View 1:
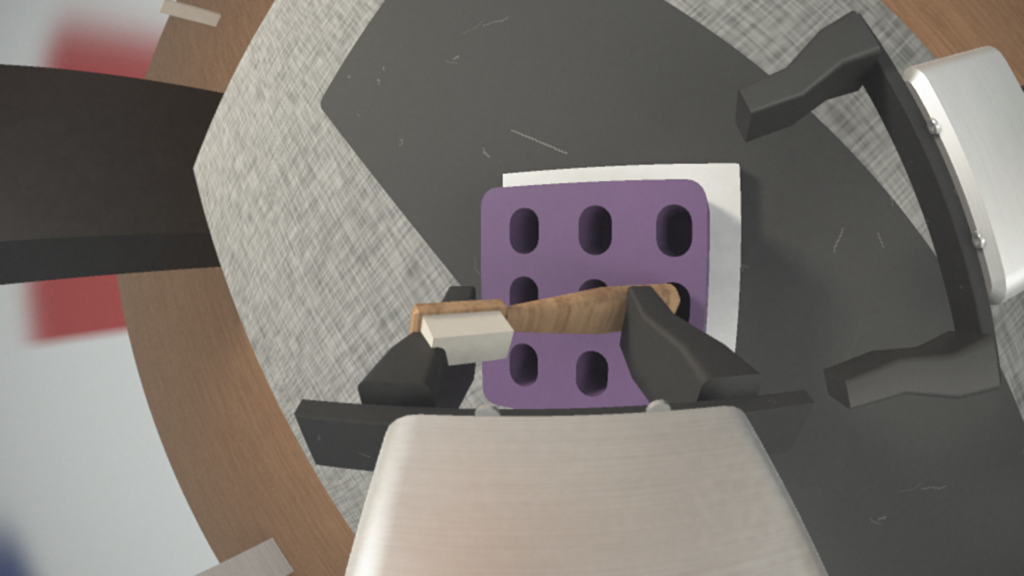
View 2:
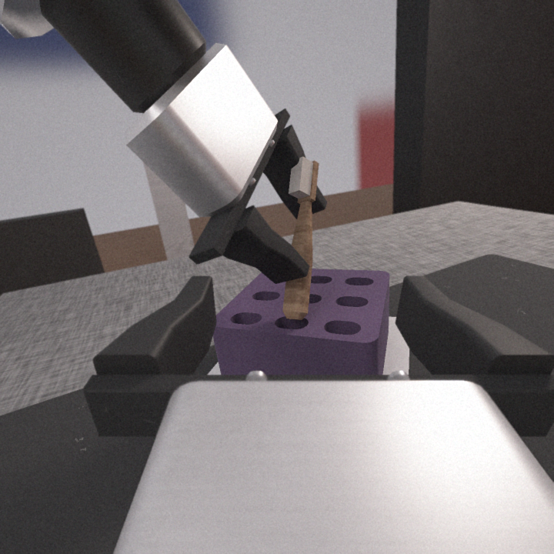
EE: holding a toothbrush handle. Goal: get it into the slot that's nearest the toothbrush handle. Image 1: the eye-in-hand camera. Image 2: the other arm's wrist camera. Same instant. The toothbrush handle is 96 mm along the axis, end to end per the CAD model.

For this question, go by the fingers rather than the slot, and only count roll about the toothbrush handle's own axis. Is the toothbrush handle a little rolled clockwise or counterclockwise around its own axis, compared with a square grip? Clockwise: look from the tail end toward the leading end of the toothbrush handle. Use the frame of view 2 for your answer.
Clockwise
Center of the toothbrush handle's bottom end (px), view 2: (294, 319)
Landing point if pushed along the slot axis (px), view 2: (294, 322)
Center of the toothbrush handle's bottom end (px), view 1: (671, 303)
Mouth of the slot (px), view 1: (672, 308)
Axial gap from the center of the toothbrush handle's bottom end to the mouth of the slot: 2.3 mm
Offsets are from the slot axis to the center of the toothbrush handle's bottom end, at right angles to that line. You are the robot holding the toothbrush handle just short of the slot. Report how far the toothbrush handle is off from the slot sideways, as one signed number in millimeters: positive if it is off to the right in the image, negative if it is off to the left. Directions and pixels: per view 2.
+1.8 mm
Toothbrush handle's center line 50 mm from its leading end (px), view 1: (563, 314)
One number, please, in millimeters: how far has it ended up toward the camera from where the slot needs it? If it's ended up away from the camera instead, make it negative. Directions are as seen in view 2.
+0.7 mm
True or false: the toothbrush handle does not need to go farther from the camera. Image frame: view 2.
False
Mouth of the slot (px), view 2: (291, 322)
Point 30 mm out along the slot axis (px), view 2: (286, 274)
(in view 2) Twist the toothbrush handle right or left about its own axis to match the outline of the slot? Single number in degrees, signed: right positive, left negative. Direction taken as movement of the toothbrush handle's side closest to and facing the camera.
27
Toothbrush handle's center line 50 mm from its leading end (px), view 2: (302, 235)
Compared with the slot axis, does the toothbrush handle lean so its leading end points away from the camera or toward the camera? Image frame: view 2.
Toward
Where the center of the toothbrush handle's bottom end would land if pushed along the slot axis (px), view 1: (672, 303)
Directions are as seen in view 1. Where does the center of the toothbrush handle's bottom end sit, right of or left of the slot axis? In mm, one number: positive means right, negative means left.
0.0
